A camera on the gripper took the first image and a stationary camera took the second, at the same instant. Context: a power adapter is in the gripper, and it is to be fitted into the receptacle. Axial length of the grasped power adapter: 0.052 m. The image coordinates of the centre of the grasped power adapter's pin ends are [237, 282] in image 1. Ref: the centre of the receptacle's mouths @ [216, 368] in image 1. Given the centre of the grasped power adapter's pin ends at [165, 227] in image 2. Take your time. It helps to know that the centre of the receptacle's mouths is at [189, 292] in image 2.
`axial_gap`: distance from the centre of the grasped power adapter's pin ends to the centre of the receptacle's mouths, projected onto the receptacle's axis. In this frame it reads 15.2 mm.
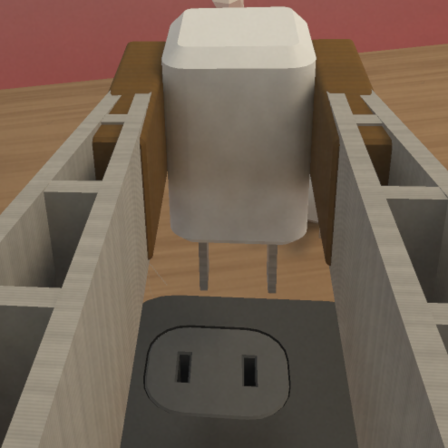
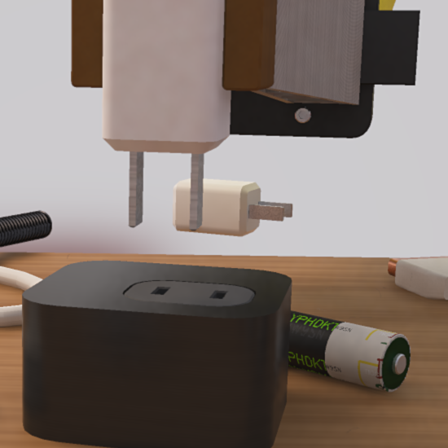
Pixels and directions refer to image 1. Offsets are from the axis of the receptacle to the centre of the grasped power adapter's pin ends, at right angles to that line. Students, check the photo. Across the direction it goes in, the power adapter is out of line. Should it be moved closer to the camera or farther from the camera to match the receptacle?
Closer

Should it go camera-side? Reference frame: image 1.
Yes.

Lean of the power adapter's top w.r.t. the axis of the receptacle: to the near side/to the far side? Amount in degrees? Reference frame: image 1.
0°

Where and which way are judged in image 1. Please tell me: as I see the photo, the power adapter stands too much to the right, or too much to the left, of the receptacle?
Too much to the right

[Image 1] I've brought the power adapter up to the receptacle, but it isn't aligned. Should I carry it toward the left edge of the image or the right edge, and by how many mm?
The left edge, 4 mm
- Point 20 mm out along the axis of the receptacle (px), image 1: [214, 287]
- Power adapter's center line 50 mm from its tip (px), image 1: [237, 38]
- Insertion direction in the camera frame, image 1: [0.06, 0.90, 0.43]
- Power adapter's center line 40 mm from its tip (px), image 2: [169, 28]
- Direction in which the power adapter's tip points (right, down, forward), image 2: [-0.01, 0.98, 0.19]
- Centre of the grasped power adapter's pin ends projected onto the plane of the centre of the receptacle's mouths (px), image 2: [163, 298]
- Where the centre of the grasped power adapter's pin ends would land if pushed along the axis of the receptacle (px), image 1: [237, 341]

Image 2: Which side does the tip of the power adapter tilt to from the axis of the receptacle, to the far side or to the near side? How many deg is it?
0°

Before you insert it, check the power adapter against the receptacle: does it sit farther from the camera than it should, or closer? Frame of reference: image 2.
Closer

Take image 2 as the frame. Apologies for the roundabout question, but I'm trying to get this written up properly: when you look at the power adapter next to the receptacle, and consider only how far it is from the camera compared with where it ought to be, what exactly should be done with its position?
Move it farther from the camera
